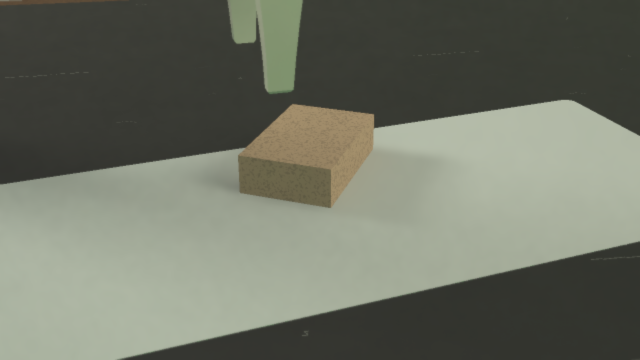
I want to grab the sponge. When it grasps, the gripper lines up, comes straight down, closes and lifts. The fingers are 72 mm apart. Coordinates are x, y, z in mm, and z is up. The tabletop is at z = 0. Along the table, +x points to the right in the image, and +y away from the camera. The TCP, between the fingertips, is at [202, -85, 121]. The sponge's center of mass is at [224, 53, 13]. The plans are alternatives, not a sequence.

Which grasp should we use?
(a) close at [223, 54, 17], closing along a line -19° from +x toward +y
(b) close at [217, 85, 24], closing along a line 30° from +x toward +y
(a)

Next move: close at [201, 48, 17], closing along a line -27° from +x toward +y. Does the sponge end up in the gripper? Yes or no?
No

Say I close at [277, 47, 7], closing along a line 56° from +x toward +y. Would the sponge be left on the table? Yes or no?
Yes

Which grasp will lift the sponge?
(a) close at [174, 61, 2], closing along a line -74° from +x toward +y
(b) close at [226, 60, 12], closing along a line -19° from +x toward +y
(b)

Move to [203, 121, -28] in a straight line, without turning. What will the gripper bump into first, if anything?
The sponge

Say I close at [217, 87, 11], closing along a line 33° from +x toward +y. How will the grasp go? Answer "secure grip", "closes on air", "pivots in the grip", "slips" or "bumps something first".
slips

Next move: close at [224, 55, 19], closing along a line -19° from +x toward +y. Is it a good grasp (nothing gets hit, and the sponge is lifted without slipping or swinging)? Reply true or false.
true

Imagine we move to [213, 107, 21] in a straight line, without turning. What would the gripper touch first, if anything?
The sponge

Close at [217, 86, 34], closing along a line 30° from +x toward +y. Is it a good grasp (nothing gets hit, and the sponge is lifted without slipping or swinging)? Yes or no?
No

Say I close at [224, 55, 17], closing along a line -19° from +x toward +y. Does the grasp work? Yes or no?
Yes

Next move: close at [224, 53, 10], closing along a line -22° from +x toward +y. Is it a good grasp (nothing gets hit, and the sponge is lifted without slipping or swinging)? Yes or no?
Yes

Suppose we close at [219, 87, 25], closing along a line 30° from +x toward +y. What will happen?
It slips out as the fingers close.

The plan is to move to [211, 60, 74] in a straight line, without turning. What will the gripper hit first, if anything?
Nothing

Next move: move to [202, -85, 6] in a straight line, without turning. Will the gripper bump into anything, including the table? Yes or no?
No
